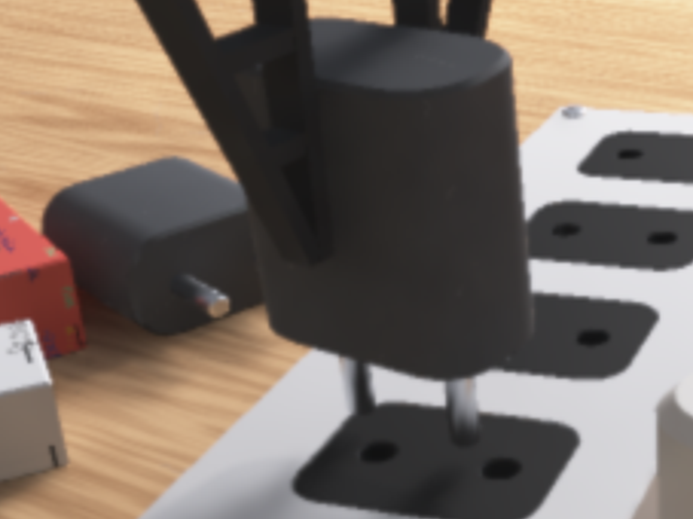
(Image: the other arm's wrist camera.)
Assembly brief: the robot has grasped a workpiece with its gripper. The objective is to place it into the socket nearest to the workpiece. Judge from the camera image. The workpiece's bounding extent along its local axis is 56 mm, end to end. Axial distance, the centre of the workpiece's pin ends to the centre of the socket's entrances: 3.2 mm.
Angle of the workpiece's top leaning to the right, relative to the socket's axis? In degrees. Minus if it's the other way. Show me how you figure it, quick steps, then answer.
Tip at [413, 425]
50 mm back along its center line: [369, 97]
If it were straight, that would be at [377, 91]
The difference has a component of 9.1 px to the left
At about 7.76 px/mm, that's 9.1 / 7.76 = 1.2 mm
Its top leans asin(1.2 / 50) = 1° that way, so its tip points to the right
Answer: -1
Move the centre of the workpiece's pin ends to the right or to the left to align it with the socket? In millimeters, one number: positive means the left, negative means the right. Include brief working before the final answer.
Tip at [413, 425], socket at [438, 459]
Gap along the axis ≈ 3.2 mm
Pushed straight in, it lands at [415, 444]
Its miss has a component of 21.4 px to the left
Scale that way ≈ 6.95 px/mm
Offset = 21.4 / 6.95 = 3.1 mm
Answer: -3.1
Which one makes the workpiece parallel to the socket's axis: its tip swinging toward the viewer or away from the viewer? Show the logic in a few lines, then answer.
Tip at [413, 425]
50 mm back along its center line: [369, 97]
If it were straight, that would be at [377, 91]
The difference has a component of 4.8 px toward the viewer
At about 2.32 px/mm, that's 4.8 / 2.32 = 2.1 mm
Its top leans asin(2.1 / 50) = 2° that way, so its tip points away from the viewer
Answer: Toward
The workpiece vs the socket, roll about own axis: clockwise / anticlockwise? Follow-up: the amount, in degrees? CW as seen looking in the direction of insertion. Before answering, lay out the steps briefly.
Across its tip, its midline runs from [351, 406] to [478, 444]
Matched to the socket, that would run from [340, 416] to [487, 434]
So it's rolled about 14° clockwise
Answer: Clockwise, 14°
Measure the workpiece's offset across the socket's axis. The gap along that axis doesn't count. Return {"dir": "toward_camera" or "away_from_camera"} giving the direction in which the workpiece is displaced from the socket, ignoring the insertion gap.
{"dir": "away_from_camera"}
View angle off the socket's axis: 59°
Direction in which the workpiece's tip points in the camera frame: [0.06, 0.86, 0.50]
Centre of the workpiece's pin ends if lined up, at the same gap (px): [436, 440]
